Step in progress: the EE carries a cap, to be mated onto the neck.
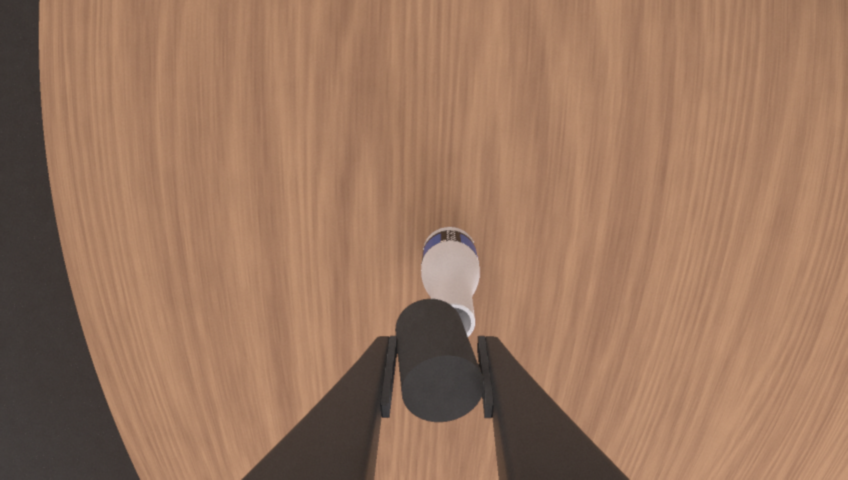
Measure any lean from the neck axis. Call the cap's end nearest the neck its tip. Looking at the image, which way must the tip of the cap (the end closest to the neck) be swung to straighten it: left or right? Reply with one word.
right

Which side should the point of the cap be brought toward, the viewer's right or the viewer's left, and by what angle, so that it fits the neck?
The viewer's right, 8°

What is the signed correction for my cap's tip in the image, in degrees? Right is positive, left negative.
8°

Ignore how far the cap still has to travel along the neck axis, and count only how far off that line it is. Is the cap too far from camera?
No

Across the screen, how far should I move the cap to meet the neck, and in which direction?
7 mm to the right

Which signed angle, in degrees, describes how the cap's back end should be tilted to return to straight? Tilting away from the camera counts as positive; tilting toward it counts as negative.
+2°

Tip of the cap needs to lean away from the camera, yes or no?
No
